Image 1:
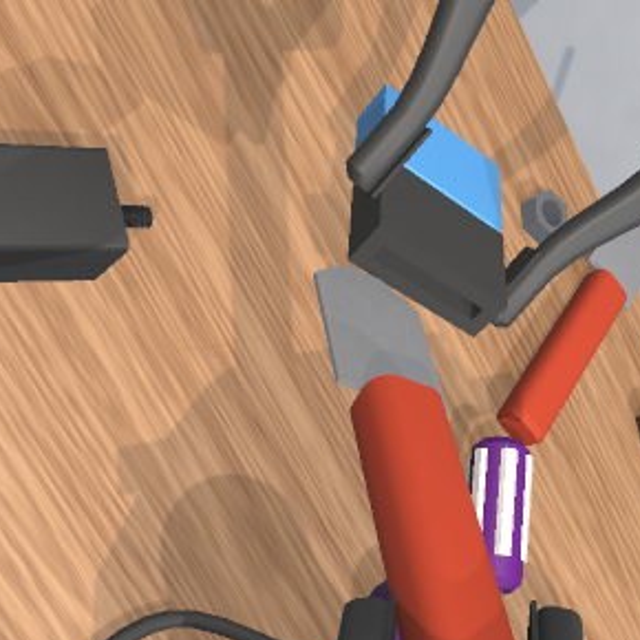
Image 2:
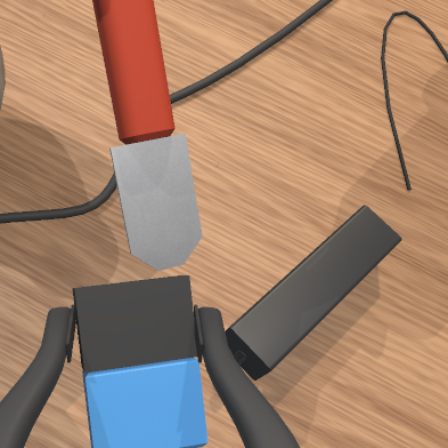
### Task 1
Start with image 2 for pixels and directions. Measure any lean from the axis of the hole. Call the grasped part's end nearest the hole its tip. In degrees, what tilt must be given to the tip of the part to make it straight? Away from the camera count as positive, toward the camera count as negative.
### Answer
-11.2°

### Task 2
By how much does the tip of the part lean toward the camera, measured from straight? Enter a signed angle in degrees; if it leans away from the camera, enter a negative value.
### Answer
-11.2°

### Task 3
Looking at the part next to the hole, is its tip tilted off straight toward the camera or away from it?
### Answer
Its tip is tilted off away from the camera.

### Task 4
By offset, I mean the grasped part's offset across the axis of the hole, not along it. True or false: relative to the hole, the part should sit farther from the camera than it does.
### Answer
False

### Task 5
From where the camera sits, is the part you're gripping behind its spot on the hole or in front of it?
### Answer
Behind

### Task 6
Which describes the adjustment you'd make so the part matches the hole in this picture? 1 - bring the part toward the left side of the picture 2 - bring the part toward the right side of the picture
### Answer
1

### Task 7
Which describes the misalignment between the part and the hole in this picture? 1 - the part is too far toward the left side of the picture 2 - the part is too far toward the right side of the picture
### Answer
2

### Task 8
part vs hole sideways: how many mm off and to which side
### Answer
14.3 mm, right

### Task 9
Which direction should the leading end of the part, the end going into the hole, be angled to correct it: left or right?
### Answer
left

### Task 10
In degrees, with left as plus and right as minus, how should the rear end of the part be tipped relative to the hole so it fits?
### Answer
-4.2°
